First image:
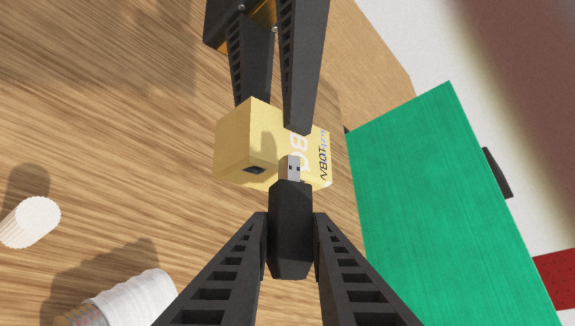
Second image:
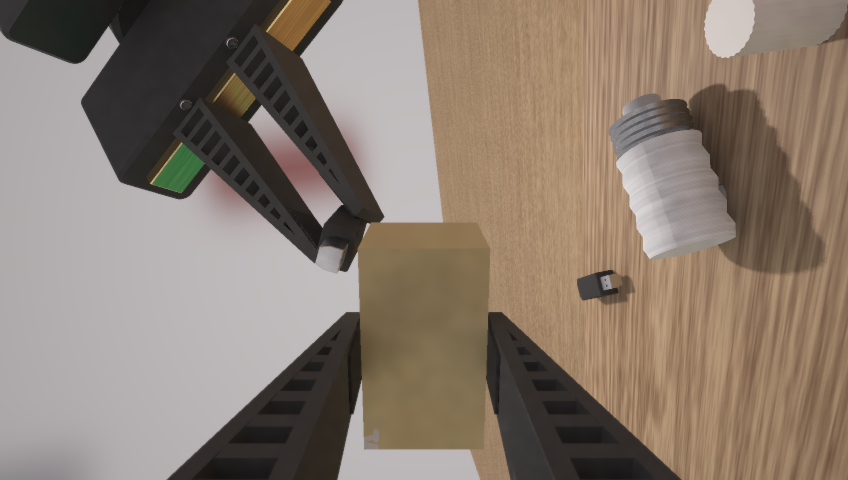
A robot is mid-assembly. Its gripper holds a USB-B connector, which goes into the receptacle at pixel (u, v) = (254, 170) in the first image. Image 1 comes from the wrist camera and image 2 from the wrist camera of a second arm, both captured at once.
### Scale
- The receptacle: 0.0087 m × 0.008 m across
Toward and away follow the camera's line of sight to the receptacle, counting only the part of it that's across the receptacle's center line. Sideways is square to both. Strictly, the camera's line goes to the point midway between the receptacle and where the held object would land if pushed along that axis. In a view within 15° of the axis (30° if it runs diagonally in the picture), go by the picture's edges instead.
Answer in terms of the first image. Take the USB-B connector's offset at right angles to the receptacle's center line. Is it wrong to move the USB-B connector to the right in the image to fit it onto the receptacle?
Yes

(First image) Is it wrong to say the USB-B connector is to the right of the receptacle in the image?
No

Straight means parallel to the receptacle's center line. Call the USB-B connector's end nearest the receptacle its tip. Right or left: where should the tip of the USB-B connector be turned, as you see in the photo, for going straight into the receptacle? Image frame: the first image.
left

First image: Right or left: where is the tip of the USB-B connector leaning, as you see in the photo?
right

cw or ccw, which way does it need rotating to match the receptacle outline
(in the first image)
cw

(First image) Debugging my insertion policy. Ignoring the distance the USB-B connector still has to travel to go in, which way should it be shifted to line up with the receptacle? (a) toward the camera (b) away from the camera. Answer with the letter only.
b

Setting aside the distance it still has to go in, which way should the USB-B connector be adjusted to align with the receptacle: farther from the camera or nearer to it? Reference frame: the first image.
Farther

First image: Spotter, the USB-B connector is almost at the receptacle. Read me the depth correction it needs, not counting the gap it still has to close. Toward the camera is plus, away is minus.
-14.6 mm
